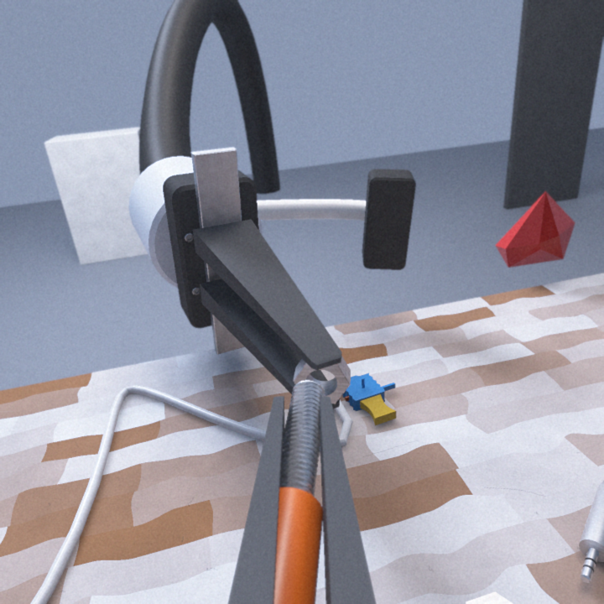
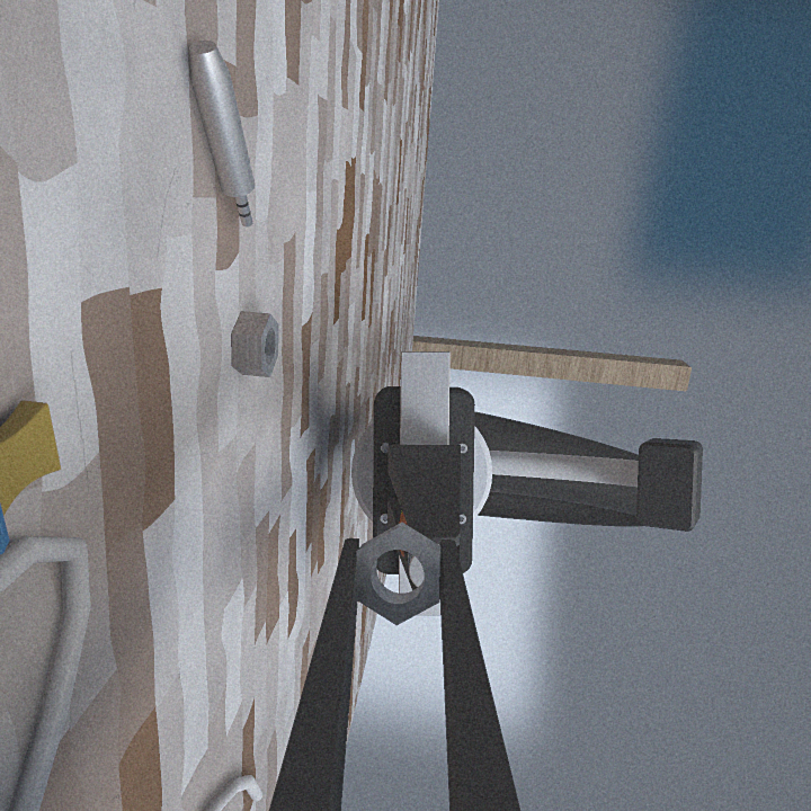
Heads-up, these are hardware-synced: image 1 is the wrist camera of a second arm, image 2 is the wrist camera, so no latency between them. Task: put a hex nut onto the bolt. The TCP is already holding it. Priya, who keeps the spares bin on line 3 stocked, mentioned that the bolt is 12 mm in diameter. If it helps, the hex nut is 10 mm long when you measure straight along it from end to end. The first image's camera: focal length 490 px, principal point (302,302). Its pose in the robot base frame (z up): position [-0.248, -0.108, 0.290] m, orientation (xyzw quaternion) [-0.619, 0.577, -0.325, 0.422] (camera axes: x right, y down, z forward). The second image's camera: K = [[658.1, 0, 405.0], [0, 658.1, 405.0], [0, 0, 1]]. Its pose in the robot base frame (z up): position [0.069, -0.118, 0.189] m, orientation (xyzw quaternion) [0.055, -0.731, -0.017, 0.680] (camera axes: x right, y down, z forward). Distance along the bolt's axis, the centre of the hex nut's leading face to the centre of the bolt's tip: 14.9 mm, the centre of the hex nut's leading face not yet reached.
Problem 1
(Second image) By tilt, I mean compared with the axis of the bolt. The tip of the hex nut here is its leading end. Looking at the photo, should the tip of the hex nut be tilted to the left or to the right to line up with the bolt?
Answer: To the left.

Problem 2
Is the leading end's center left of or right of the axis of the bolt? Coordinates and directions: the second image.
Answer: left

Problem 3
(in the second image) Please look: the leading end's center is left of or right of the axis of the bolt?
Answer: left

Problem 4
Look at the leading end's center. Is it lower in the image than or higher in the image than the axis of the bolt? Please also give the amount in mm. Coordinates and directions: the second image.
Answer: 3.4 mm higher

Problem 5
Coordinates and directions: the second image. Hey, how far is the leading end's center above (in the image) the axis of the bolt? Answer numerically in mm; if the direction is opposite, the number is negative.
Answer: 3.4
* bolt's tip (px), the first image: (309,392)
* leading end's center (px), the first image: (321,383)
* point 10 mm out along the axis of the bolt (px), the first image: (311,374)
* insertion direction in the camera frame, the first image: [-0.12, 0.50, -0.86]
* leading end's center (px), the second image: (401,567)
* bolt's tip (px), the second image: (430,569)
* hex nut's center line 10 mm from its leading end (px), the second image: (397,576)
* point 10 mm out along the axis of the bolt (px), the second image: (432,577)
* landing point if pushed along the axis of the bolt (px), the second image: (401,556)
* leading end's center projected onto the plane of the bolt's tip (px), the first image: (318,409)

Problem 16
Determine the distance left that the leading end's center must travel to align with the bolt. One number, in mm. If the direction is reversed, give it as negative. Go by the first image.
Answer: 4.1
